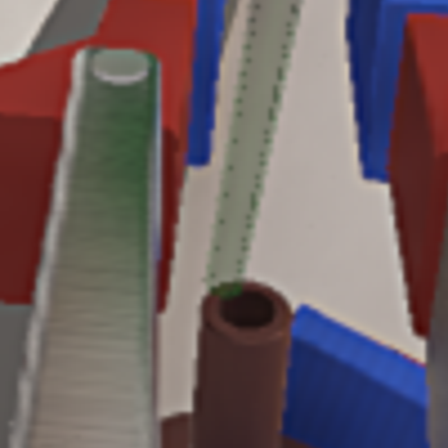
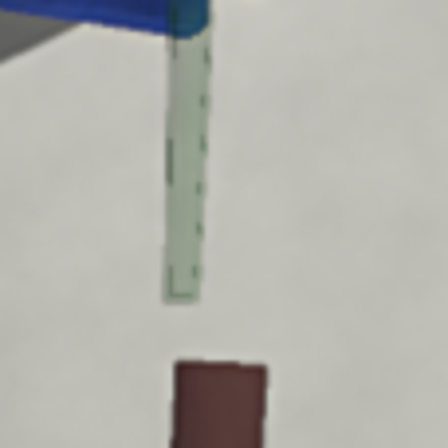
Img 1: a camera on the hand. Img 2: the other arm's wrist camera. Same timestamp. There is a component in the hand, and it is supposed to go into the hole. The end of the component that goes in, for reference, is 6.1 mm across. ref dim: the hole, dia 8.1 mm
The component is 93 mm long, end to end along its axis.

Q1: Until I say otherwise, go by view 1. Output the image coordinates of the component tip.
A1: [223, 284]
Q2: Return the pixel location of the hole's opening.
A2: [246, 308]
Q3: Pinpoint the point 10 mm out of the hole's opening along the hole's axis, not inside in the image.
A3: [252, 245]
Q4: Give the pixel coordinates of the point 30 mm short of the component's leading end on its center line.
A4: [260, 87]
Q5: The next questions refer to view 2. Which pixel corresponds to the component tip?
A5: [181, 302]
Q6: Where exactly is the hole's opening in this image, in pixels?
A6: [221, 361]
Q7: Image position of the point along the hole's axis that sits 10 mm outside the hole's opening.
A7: [226, 283]
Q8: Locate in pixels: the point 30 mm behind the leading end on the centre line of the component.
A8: [189, 60]
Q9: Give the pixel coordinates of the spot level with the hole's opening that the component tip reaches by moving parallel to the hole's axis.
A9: [178, 359]
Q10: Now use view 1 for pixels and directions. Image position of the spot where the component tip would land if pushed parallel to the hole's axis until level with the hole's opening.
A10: [219, 330]
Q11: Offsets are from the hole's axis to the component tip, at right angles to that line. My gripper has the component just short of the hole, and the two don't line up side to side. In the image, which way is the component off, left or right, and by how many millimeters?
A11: Left, 3.4 mm
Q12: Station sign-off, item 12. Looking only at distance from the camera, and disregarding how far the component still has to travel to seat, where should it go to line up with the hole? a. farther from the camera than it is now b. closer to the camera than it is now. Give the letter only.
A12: a
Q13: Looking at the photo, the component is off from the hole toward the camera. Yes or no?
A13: Yes
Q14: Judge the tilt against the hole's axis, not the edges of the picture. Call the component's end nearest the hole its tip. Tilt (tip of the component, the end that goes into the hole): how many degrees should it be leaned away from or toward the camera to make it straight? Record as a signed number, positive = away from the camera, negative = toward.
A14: -3°
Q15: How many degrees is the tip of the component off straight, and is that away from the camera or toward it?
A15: 3°, away from the camera
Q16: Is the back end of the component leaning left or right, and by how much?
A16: Right, 5°
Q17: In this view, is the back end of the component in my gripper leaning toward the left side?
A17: No
